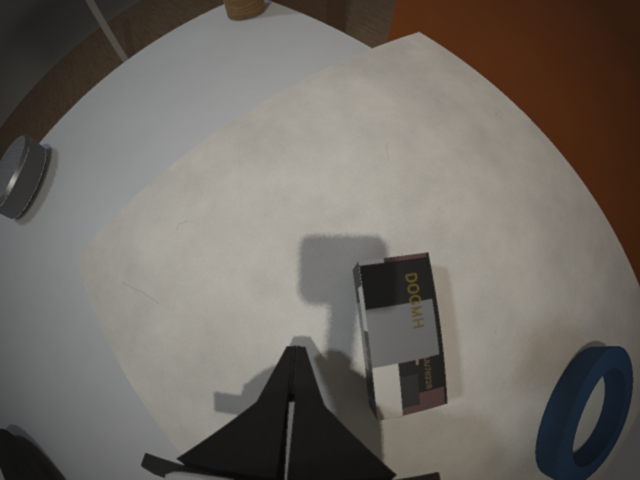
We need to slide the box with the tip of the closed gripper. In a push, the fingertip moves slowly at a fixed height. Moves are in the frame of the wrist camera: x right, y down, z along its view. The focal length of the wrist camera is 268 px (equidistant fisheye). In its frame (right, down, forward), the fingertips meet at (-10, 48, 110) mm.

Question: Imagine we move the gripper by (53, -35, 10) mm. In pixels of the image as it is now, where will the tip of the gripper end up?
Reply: (410, 269)

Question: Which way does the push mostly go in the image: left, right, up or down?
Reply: right

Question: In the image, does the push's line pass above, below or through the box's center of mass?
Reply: Above it

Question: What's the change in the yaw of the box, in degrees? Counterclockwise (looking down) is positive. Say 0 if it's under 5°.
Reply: -39
